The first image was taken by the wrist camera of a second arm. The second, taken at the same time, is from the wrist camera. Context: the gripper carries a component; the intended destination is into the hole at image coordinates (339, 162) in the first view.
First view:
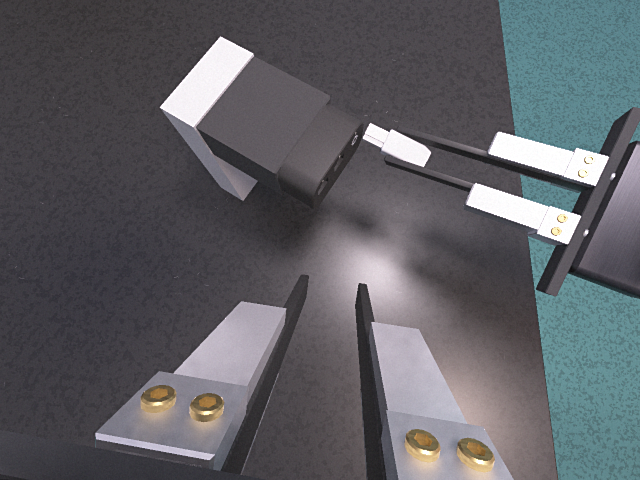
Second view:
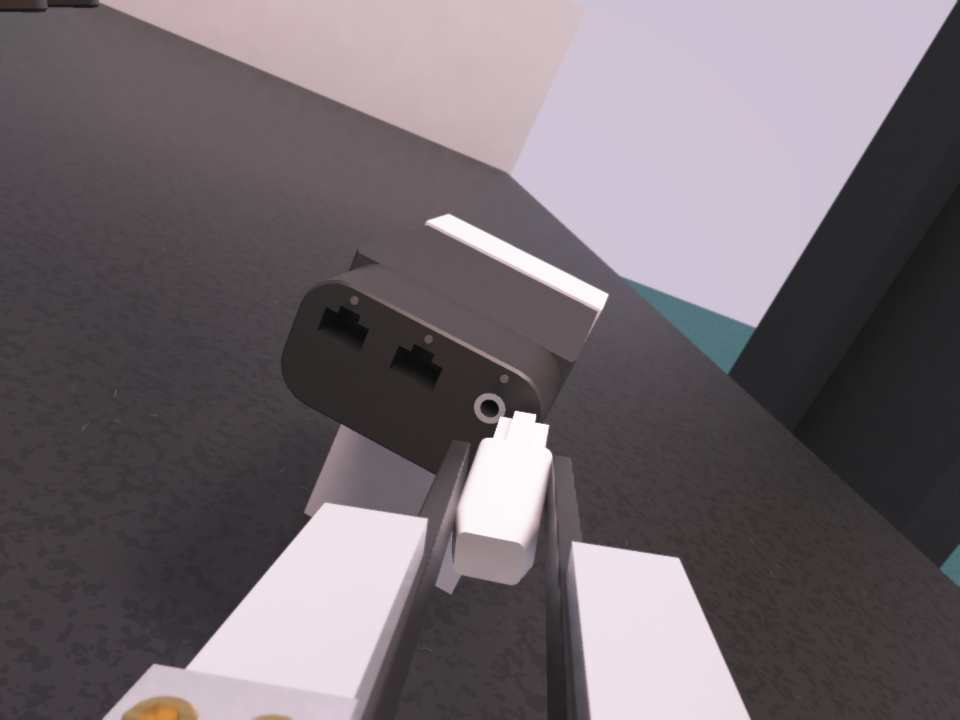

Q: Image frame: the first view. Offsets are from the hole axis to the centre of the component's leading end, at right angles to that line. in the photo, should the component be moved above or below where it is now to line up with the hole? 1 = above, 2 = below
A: 2
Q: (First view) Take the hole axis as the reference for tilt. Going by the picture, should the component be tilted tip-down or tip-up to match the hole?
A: tip-up
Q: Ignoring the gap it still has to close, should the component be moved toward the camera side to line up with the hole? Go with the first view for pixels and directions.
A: Yes
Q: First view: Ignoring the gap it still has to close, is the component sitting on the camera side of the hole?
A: No
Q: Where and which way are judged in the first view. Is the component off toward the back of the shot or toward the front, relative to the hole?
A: Toward the back
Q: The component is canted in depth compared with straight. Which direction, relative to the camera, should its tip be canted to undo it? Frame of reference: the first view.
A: Away from the camera
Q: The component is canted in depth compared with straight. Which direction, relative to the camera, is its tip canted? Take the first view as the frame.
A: Toward the camera
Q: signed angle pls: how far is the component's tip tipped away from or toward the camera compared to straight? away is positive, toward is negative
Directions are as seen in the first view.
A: -9°
